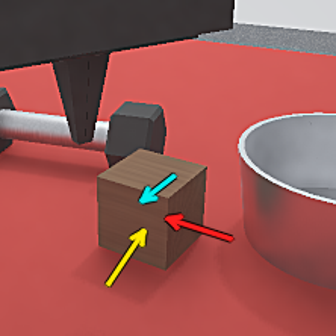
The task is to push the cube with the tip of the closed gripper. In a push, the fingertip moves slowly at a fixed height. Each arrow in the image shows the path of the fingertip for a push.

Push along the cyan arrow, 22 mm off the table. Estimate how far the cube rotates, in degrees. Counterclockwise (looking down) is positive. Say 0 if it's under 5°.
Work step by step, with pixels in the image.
The push goes from (173, 176) to (142, 200).
In the image, it goes mostly left.
The center of mass is at (152, 206).
The push's line passes above the center of mass.
Pushing left, above the center of mass, turns it counterclockwise.
Answer: 23
